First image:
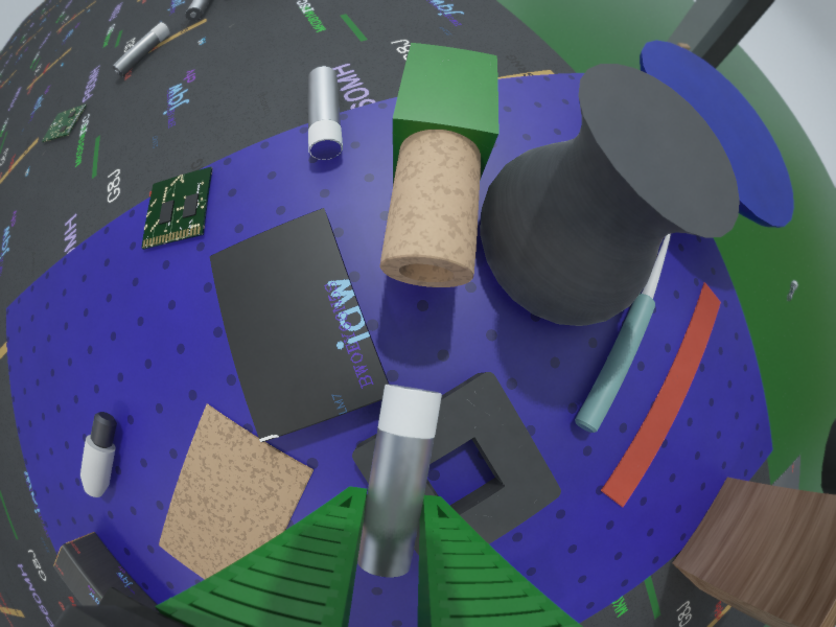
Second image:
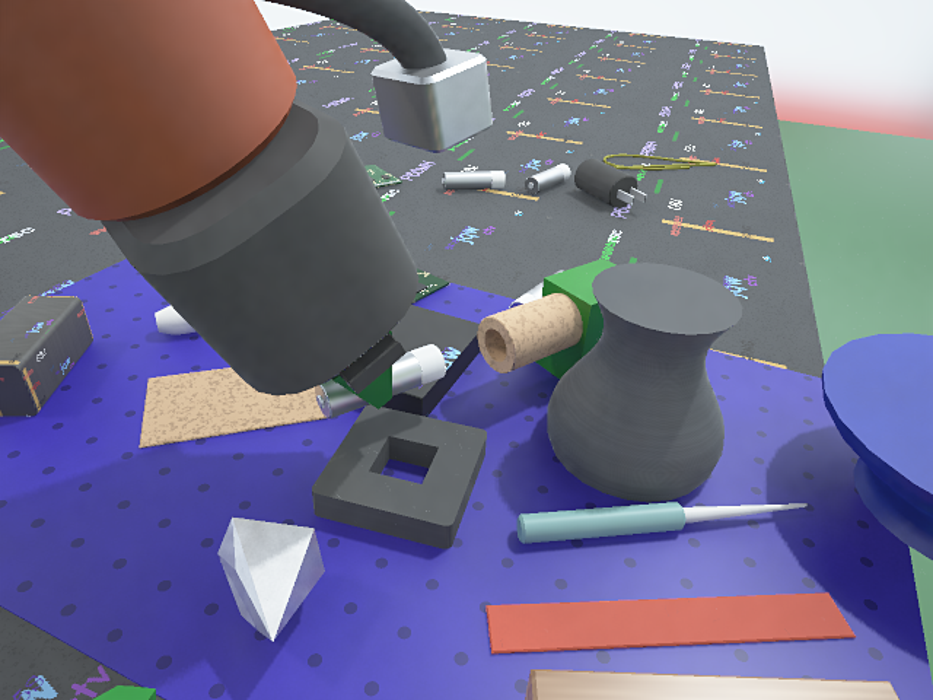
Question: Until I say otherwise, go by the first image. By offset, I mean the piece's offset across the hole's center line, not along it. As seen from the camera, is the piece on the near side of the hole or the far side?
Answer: near

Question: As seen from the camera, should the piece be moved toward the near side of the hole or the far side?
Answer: far

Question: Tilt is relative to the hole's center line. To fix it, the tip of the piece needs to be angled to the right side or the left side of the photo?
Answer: It needs to be angled to the left side.

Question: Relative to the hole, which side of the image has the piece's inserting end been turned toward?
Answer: Right
